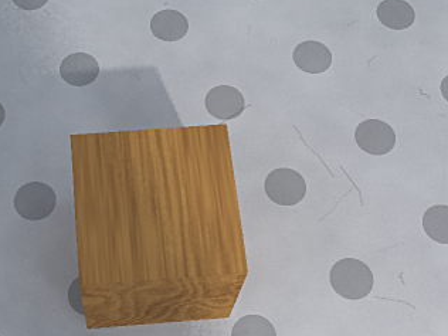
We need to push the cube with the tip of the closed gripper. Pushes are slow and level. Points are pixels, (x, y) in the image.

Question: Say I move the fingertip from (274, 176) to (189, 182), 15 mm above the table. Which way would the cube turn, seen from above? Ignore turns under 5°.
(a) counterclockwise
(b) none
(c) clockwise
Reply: a
